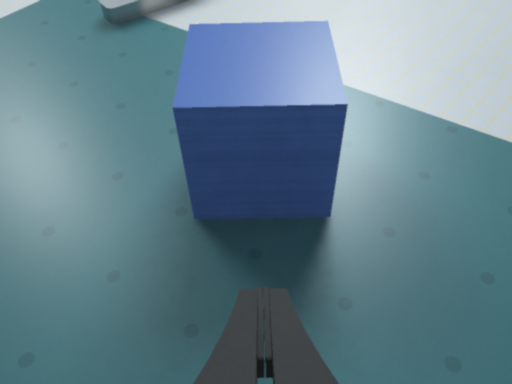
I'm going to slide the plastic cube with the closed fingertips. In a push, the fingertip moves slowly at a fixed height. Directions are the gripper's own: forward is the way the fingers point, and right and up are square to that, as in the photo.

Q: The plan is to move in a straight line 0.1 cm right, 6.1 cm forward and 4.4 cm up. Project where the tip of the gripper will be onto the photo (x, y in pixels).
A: (262, 122)

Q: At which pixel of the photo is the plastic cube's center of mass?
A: (260, 120)

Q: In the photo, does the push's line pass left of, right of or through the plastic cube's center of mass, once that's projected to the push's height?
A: Through it

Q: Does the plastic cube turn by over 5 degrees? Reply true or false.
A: false

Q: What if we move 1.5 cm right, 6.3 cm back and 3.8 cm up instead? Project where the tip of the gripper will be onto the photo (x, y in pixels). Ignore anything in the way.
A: (389, 214)

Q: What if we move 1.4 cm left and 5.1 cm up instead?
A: (201, 103)

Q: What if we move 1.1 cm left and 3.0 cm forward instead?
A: (230, 258)

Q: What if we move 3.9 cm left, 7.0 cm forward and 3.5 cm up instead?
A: (164, 144)

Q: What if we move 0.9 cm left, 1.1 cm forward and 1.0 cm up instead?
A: (230, 249)

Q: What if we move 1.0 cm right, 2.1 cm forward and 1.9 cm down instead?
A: (295, 321)
